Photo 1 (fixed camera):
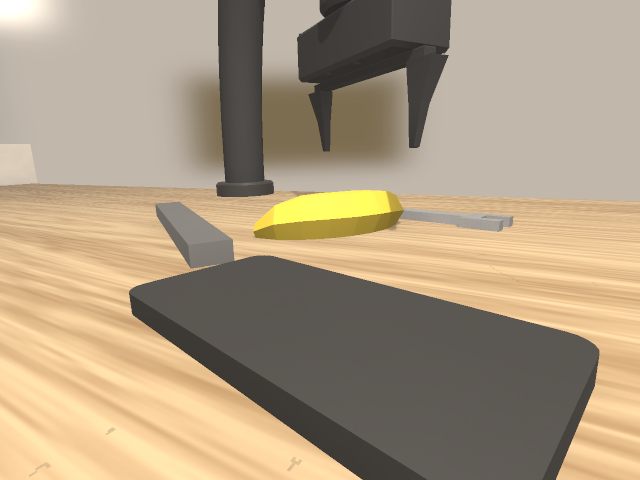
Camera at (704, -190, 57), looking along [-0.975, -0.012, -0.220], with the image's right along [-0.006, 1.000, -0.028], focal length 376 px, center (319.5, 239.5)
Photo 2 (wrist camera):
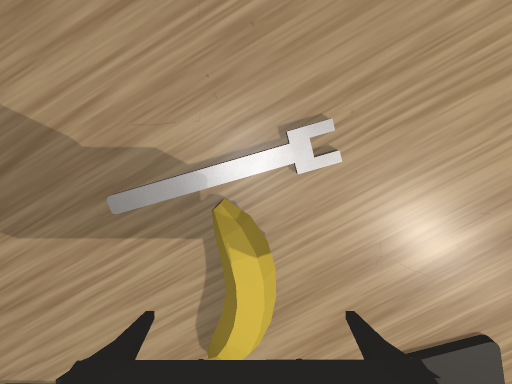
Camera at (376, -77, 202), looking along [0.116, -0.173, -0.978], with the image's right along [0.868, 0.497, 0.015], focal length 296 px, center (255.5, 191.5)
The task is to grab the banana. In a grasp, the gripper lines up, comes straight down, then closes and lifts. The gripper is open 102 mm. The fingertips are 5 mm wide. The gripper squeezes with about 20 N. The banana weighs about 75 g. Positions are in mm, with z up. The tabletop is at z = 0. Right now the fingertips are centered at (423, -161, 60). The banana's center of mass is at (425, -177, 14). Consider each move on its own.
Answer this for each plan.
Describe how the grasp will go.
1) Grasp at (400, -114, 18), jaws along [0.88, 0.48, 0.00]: The fingers miss it, and close on air.
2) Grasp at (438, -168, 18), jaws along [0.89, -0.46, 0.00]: A finger hits the banana on the way in.
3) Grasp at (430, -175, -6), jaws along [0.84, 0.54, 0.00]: A finger hits the table on the way in.
